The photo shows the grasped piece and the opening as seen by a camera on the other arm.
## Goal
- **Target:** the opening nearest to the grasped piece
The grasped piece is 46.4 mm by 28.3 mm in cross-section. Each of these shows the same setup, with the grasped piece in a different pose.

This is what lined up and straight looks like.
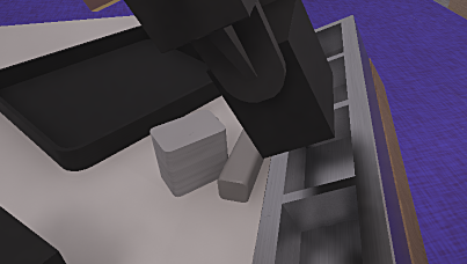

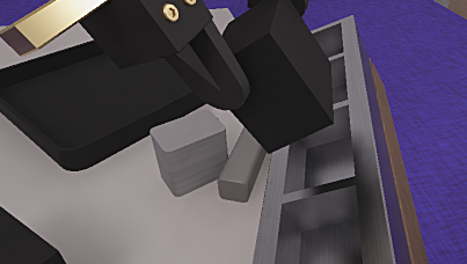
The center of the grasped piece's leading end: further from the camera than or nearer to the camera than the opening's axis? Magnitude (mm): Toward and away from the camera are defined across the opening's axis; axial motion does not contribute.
Further, 2.9 mm
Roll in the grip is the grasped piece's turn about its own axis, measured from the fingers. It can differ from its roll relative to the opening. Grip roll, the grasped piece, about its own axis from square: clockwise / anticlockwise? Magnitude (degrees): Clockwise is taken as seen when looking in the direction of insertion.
Anticlockwise, 21 deg
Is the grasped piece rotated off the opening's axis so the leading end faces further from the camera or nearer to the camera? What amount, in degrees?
Nearer, 3 deg
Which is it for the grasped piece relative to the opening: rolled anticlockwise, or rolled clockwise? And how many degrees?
Anticlockwise, 1 deg
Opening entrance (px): (318, 145)
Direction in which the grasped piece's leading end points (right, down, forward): [0.54, 0.70, 0.48]
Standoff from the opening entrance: 20.5 mm

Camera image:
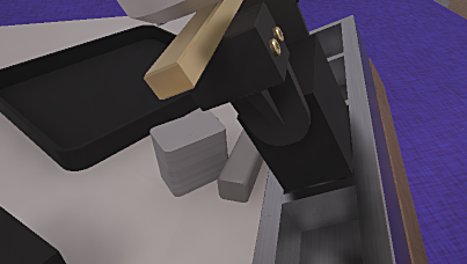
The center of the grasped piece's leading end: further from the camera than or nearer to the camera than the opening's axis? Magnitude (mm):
0.0 mm
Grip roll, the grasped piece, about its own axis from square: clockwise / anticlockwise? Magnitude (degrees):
0 deg
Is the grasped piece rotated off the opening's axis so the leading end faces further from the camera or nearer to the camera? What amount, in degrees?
0 deg
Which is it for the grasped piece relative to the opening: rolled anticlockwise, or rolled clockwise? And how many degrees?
0 deg
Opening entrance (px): (318, 145)
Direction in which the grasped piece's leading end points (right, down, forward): [0.40, 0.75, 0.53]
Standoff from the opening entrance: 0.3 mm

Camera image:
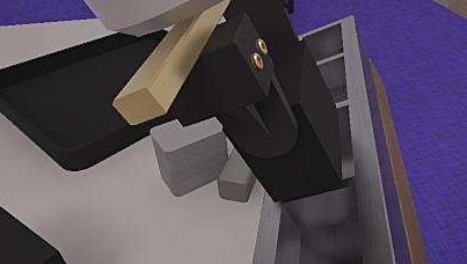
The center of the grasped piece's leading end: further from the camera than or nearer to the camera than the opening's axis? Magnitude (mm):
Nearer, 3.3 mm
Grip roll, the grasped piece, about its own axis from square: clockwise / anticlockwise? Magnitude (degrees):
0 deg
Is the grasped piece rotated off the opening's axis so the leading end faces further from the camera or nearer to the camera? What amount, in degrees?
Further, 1 deg
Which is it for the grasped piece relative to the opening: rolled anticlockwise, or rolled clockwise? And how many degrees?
0 deg
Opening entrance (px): (318, 145)
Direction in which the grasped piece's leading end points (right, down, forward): [0.40, 0.74, 0.55]
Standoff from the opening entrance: 1.5 mm

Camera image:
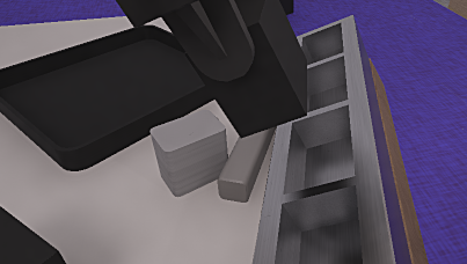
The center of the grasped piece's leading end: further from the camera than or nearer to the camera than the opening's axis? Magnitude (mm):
Further, 14.0 mm
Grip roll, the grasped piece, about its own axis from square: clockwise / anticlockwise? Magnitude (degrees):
Anticlockwise, 2 deg
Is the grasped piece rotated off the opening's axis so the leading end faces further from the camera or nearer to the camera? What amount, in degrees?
0 deg
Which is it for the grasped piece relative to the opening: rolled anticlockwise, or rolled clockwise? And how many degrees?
Anticlockwise, 2 deg
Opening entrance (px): (318, 145)
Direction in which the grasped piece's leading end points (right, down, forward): [0.40, 0.75, 0.53]
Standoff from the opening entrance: 24.0 mm

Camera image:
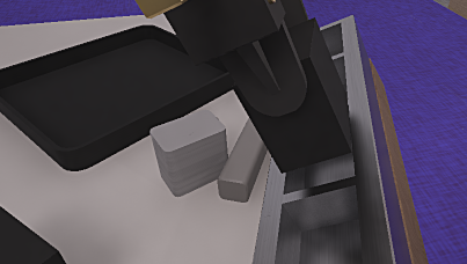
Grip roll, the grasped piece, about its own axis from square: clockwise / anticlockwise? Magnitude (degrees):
0 deg
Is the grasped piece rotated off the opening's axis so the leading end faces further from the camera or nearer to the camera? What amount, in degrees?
Nearer, 5 deg
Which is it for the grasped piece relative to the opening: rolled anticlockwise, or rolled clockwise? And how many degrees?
Anticlockwise, 1 deg
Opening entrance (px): (318, 145)
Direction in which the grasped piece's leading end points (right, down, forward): [0.40, 0.80, 0.45]
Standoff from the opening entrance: 7.9 mm

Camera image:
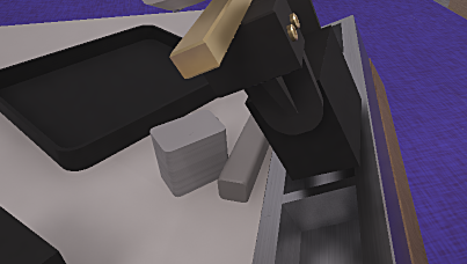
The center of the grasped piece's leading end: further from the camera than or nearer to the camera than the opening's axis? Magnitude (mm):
Further, 0.5 mm
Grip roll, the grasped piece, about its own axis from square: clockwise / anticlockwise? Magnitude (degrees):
Clockwise, 5 deg
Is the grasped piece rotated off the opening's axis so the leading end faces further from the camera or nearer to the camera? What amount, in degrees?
Nearer, 2 deg
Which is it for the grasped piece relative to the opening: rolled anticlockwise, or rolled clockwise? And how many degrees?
Clockwise, 5 deg
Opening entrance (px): (318, 145)
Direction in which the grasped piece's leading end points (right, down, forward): [0.41, 0.77, 0.49]
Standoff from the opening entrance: 1.3 mm

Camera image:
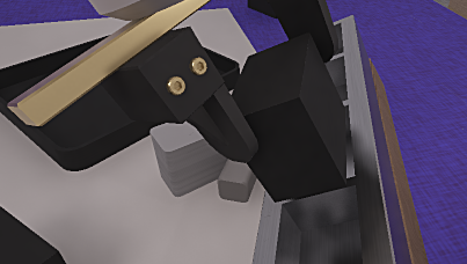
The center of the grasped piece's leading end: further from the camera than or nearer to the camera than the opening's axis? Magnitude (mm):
Nearer, 9.3 mm
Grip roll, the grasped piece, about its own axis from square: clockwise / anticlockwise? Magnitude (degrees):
Anticlockwise, 28 deg
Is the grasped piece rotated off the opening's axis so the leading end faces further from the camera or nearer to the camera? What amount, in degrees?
0 deg
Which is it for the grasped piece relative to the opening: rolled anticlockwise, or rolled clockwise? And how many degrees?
Clockwise, 2 deg
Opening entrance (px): (318, 145)
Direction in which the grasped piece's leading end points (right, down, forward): [0.41, 0.74, 0.52]
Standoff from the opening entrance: 5.6 mm
